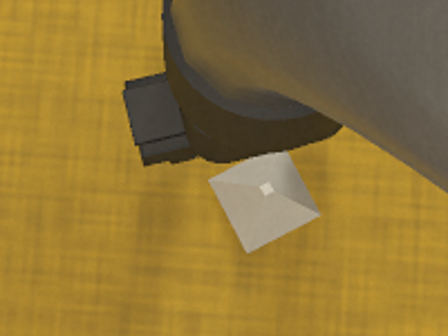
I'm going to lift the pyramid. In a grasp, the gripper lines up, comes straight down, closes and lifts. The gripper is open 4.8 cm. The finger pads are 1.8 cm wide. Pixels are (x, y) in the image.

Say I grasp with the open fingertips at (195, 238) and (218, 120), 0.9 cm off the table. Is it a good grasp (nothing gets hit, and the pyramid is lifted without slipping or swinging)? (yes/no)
no
